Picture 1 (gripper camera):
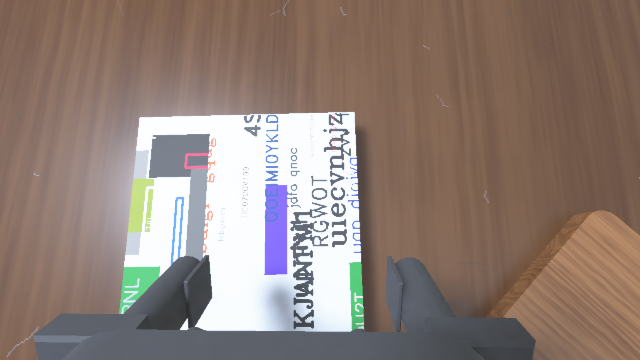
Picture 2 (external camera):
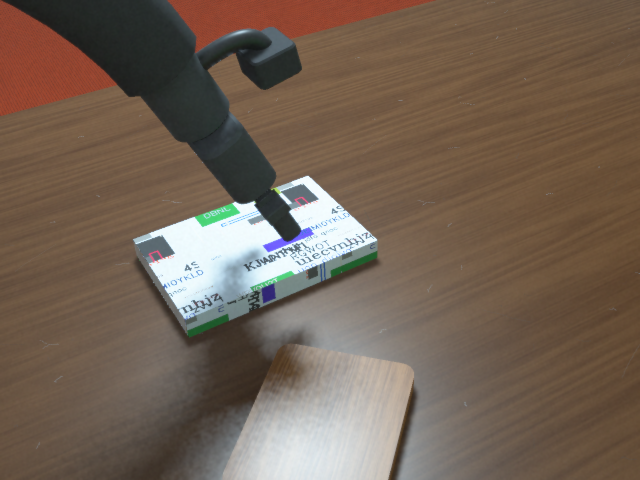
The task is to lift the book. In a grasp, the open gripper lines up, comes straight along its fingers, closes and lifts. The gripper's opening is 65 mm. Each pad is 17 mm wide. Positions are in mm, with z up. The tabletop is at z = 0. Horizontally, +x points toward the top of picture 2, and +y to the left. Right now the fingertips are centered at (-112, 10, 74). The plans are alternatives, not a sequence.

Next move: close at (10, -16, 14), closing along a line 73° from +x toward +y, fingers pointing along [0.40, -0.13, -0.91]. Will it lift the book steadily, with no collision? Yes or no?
No

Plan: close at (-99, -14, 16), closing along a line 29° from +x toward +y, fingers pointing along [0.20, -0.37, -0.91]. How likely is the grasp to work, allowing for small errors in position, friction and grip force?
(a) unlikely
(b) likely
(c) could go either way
a
